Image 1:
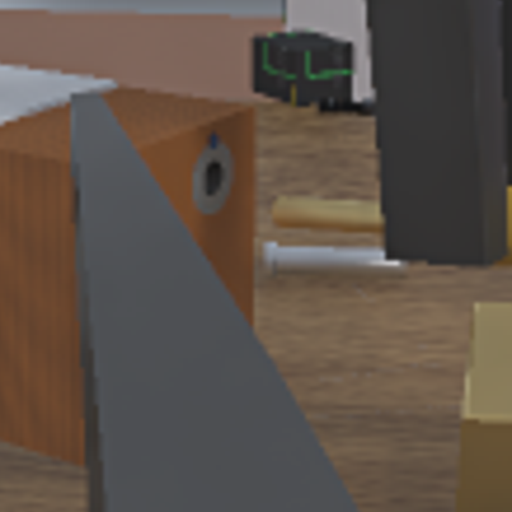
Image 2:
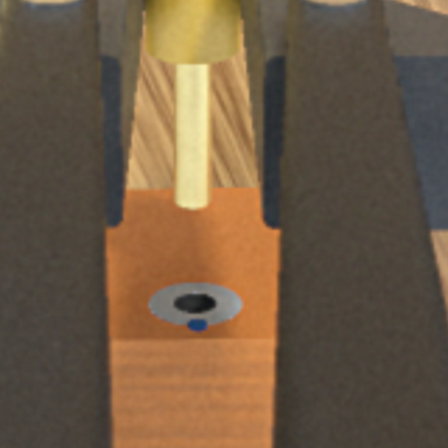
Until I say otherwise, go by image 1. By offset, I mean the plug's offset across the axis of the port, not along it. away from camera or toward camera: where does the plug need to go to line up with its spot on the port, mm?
toward camera, 1 mm

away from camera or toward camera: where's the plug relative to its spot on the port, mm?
away from camera, 1 mm

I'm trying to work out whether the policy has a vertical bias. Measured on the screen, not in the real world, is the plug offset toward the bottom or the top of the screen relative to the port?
Bottom

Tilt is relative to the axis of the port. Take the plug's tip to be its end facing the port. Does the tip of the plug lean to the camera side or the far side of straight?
It leans to the far side, by 2°.

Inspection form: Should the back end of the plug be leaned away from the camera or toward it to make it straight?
The back end should be leaned 2° away from the camera.

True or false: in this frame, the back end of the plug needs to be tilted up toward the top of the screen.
False

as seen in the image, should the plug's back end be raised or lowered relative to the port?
it should be lowered.
